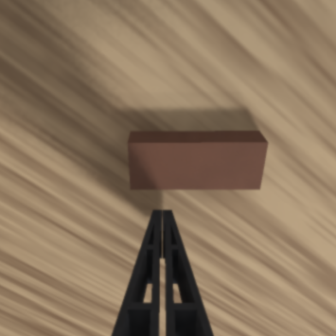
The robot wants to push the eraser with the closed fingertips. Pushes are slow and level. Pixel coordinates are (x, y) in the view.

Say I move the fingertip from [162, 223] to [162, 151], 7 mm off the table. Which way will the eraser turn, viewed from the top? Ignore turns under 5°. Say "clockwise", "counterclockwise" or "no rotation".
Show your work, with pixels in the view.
In the view, it goes mostly up.
The center of mass is at [194, 160].
The push's line passes left of the center of mass.
Pushing up, left of the center of mass, turns it clockwise.
Answer: clockwise
